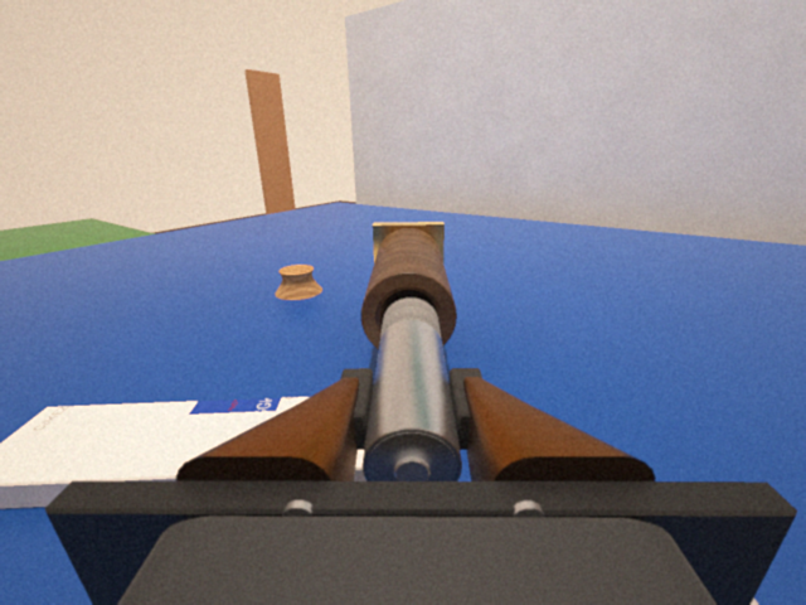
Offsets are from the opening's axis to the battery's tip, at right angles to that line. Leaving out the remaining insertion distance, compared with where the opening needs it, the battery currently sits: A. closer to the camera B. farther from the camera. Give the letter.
A
